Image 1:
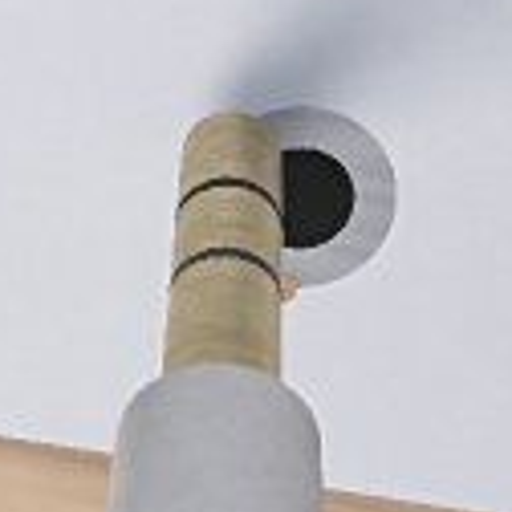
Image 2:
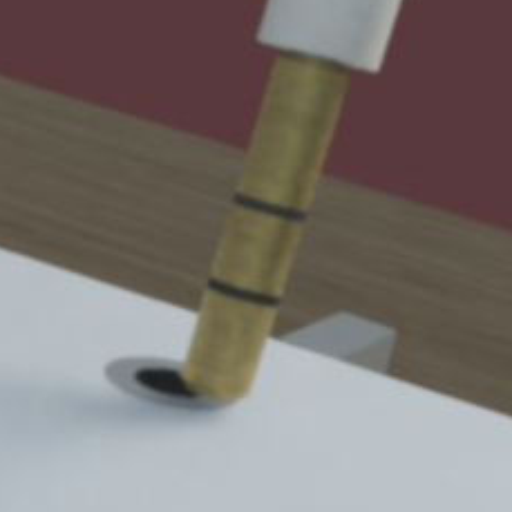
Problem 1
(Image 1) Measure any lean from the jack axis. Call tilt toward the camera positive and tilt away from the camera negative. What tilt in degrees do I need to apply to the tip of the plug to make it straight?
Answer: -11°
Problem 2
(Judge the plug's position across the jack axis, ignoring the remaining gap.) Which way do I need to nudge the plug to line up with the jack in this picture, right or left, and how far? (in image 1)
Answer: Right, 4.1 mm
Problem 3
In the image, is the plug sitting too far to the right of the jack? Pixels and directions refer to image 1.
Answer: No
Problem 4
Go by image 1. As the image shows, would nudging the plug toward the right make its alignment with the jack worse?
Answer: No
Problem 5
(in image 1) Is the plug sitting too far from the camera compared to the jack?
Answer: No
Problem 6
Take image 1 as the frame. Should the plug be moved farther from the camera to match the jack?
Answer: Yes
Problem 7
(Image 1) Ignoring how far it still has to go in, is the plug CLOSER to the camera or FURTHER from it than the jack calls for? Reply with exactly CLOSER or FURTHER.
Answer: CLOSER
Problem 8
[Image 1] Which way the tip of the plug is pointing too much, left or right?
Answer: It points too much to the right.
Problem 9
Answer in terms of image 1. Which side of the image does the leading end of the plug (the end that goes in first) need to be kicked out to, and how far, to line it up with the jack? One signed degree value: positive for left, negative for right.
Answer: 3°
